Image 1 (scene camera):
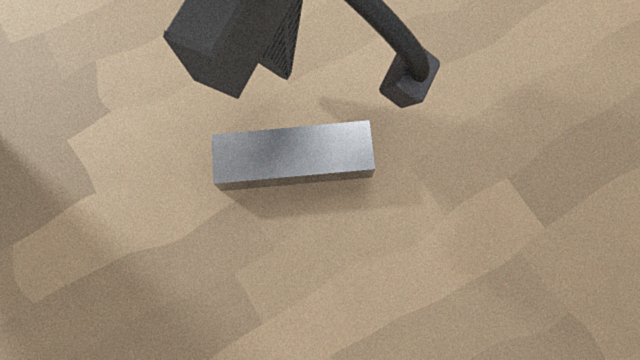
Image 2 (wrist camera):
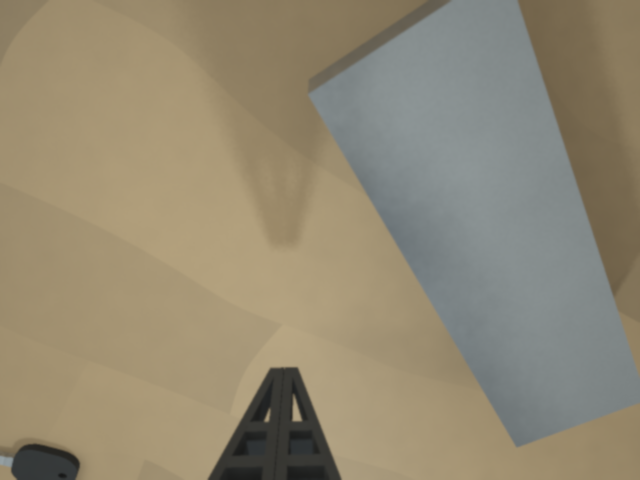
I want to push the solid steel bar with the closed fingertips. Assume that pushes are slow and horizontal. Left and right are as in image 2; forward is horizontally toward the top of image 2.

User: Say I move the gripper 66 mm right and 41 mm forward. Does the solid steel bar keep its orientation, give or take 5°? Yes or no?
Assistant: Yes
